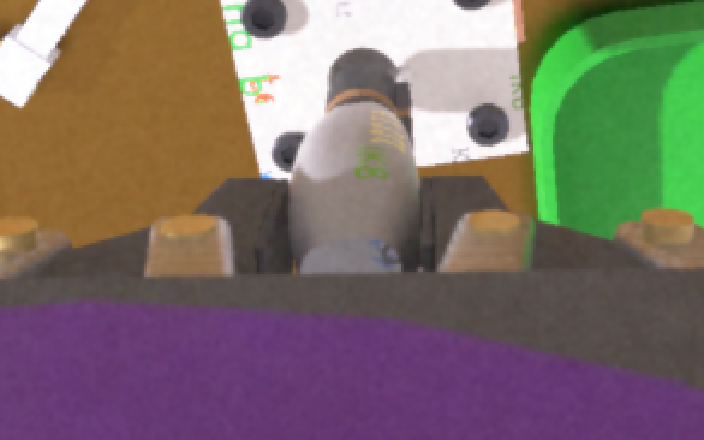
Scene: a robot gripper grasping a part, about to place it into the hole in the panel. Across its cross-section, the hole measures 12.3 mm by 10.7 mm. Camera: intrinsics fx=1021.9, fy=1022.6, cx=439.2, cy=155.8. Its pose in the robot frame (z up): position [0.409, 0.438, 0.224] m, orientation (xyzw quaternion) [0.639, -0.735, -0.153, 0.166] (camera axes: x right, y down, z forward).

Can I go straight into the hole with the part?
Yes. It's lined up and straight, so push it straight in.
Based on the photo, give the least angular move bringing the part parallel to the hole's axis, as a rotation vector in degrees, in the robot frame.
[0, 0, 0]
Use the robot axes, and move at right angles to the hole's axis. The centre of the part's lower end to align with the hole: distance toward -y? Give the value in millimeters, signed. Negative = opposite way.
0.0
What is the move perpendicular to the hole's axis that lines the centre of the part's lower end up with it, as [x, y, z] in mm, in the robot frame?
[0.0, 0.0, 0.0]
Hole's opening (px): (363, 82)
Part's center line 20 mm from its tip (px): (359, 157)
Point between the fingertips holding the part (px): (356, 222)
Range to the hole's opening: 14.9 cm
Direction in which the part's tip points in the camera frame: [-0.05, -0.44, 0.90]
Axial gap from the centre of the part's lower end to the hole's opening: 5.1 mm
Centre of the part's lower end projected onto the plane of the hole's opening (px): (363, 81)
